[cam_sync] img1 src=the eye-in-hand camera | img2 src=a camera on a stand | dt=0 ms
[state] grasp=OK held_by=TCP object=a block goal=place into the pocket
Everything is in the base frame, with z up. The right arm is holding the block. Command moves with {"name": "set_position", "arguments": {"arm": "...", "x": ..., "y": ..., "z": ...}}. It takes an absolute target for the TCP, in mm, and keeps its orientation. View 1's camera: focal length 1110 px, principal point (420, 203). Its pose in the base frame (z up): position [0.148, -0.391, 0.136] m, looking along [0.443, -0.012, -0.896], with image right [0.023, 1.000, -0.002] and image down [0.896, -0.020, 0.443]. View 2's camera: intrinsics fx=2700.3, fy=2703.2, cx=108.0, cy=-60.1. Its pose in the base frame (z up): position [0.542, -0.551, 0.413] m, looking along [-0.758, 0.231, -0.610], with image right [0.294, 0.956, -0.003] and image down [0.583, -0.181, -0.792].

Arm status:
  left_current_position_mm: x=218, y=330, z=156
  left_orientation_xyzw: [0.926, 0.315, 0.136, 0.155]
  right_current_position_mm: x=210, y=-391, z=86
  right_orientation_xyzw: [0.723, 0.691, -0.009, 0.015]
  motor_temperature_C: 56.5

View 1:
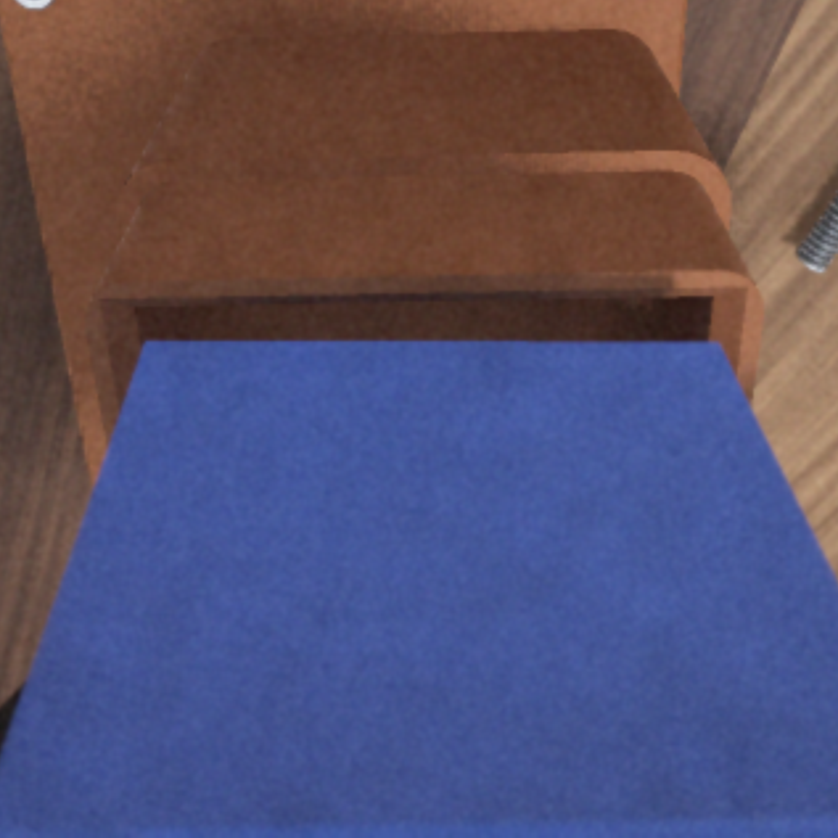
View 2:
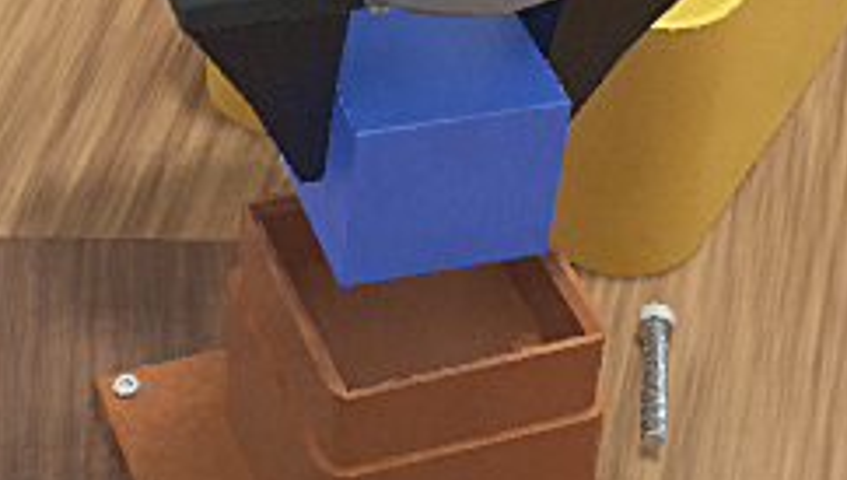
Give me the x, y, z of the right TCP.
x=210, y=-391, z=86

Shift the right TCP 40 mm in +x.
{"name": "set_position", "arguments": {"arm": "right", "x": 250, "y": -391, "z": 86}}
